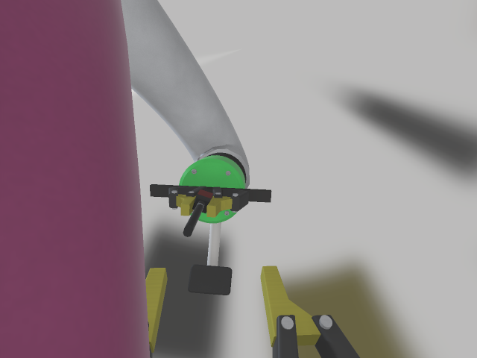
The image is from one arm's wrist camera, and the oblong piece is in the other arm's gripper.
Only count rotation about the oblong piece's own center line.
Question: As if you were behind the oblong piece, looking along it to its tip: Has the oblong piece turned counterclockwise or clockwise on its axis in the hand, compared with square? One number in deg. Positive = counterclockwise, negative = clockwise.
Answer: 16.9

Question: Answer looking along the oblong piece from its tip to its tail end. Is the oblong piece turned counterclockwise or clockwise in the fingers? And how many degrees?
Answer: Clockwise, 16.9°

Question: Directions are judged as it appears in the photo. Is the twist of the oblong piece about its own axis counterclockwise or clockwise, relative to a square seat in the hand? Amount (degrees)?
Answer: Clockwise, 16.9°
